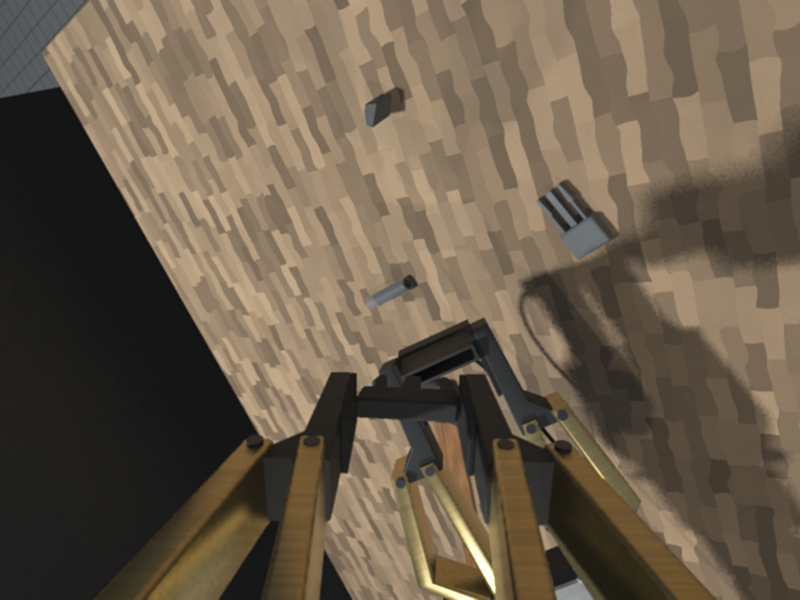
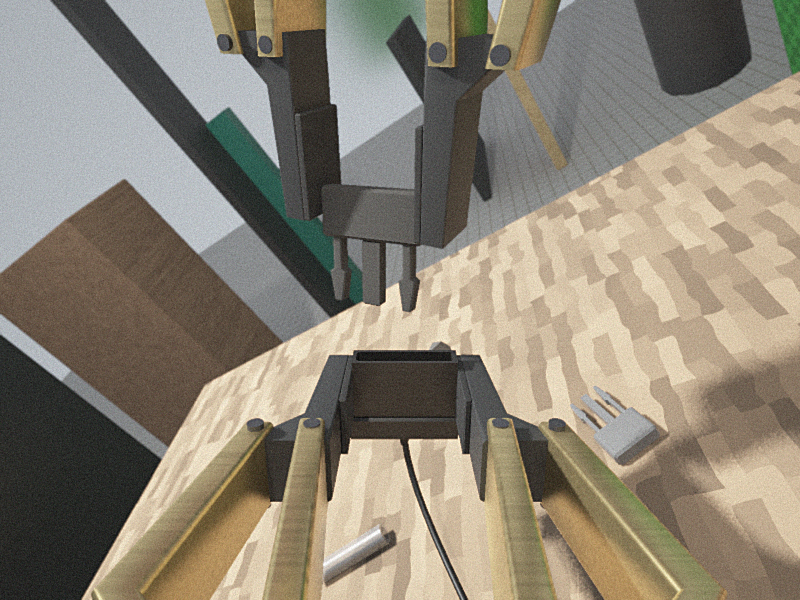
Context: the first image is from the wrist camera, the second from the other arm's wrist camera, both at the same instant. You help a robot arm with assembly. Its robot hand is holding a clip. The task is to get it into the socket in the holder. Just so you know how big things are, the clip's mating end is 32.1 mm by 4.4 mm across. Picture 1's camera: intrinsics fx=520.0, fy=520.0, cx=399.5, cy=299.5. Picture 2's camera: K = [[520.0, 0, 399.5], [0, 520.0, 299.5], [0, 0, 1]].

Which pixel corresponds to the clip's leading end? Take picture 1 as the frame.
(413, 381)

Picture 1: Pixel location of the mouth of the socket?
(440, 368)

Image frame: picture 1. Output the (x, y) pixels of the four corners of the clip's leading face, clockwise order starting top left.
(379, 374), (448, 377), (448, 387), (378, 384)

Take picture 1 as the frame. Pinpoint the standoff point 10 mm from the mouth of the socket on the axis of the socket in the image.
(441, 376)

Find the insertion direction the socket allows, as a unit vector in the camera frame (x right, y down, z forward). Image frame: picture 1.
[0.03, -0.25, 0.97]

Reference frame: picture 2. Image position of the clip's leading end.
(374, 303)

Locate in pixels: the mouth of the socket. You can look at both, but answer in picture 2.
(404, 356)

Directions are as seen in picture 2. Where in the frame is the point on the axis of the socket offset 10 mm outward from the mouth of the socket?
(404, 331)

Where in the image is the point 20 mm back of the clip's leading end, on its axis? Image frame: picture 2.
(373, 245)

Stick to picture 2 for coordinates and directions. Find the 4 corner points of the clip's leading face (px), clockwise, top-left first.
(334, 298), (342, 295), (416, 308), (410, 312)

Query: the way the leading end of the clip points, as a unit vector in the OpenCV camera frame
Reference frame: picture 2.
[-0.01, 0.94, 0.33]

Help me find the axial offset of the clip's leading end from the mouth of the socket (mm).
17.2

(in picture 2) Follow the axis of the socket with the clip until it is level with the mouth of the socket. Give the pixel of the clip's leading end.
(375, 346)

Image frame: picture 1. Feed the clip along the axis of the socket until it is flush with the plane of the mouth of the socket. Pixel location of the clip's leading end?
(413, 365)

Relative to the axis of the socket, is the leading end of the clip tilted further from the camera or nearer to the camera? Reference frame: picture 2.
Nearer

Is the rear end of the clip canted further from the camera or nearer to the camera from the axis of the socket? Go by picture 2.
Further

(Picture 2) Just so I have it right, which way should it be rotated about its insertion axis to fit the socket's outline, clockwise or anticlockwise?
Anticlockwise

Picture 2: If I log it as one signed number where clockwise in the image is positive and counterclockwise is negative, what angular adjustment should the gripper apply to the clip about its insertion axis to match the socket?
-27°

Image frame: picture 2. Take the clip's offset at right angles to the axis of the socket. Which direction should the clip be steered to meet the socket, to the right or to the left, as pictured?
It should be steered to the right.

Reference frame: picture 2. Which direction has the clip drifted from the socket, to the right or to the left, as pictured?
It has drifted to the left.

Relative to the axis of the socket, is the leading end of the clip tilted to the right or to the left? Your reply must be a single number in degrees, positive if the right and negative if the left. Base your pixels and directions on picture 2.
0

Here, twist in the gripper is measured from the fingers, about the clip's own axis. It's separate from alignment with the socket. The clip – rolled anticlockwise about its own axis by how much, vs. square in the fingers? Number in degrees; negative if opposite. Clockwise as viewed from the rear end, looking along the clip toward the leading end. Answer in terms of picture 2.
0

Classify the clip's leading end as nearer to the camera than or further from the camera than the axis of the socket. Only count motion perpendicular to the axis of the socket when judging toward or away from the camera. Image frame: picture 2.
Further

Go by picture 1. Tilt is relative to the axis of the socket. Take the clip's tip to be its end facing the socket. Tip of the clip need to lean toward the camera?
Yes
